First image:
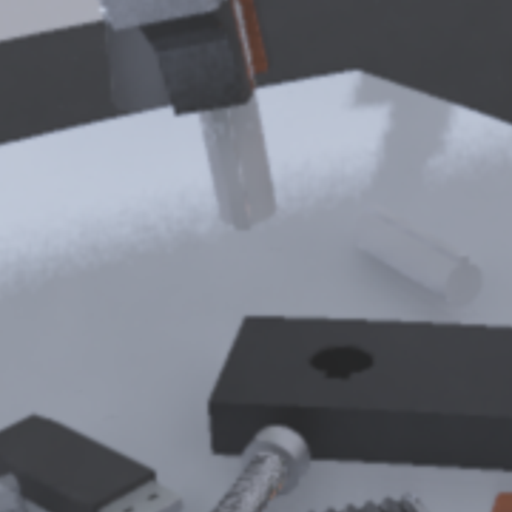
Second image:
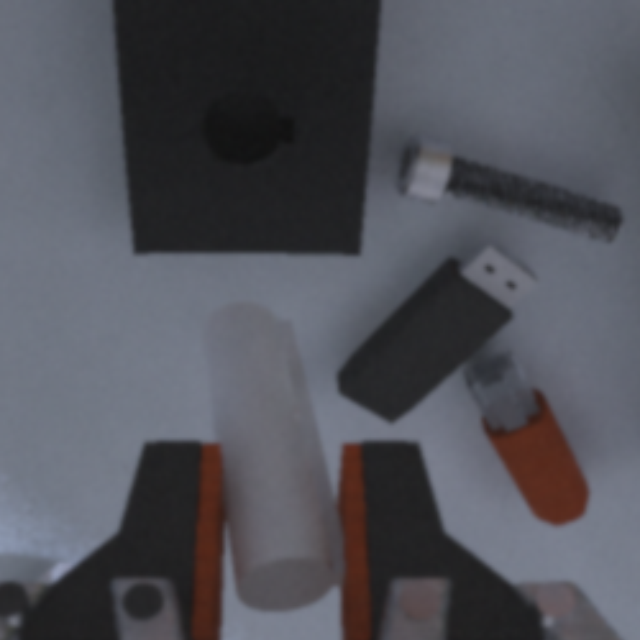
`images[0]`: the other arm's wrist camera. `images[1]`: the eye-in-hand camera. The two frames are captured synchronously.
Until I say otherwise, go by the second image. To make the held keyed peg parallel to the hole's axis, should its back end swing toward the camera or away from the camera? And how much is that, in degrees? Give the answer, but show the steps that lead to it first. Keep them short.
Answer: Tip at (239, 332)
30 mm back along its center line: (267, 484)
If it were straight, that would be at (232, 473)
The difference has a component of 11.2 px away from the camera
At about 5.39 px/mm, that's 11.2 / 5.39 = 2.1 mm
Its back end leans asin(2.1 / 30) = 4° that way, so its tip points toward the camera
Answer: 4° toward
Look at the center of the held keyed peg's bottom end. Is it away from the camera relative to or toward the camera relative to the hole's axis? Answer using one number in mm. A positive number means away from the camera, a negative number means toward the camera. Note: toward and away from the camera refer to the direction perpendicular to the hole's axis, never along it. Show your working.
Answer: The second image: tip at (239, 332), hole at (243, 131)
The first image: tip at (248, 211), hole at (341, 358)
Let g be the gap along the axis, d the offset away from the second image's camera, and s the offset to the right in the second image
s ≈ 1.6 mm
In the second image it looks 30.3 mm out along the axis: 0.41 g + 0.91 d - 0.01 s = 30.3
In the first image it looks 31.0 mm out along the axis: 0.89 g + 0.09 d - 0.44 s = 31.0
Solving: g = 33.8 mm, d = 18.1 mm
Answer: 18.1
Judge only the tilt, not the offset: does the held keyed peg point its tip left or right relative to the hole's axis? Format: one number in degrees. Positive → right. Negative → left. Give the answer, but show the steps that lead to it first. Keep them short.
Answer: Tip at (239, 332)
30 mm back along its center line: (267, 484)
If it were straight, that would be at (232, 473)
The difference has a component of 36.0 px right
At about 7.79 px/mm, that's 36.0 / 7.79 = 4.6 mm
Its back end leans asin(4.6 / 30) = 9° that way, so its tip points left
Answer: -9
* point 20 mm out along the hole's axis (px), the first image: (339, 273)
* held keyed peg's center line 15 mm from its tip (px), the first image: (235, 147)
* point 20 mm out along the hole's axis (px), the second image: (238, 183)
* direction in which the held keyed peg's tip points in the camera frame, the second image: [-0.15, -0.81, 0.57]
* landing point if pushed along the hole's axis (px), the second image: (245, 222)
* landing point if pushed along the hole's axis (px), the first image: (258, 356)
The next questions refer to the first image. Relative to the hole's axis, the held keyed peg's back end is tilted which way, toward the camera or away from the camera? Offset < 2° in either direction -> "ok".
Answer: toward
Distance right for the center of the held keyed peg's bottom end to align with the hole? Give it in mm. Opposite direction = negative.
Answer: 18.1
